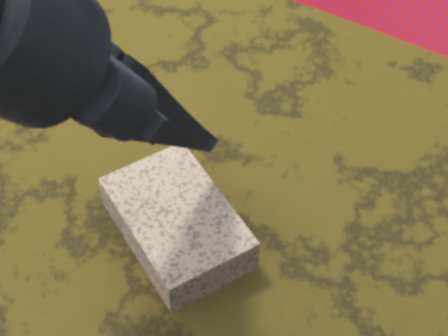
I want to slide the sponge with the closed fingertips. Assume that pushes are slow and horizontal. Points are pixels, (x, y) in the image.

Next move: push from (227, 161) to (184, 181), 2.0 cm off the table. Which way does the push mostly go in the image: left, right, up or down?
left

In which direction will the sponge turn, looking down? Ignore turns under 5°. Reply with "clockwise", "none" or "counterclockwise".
counterclockwise
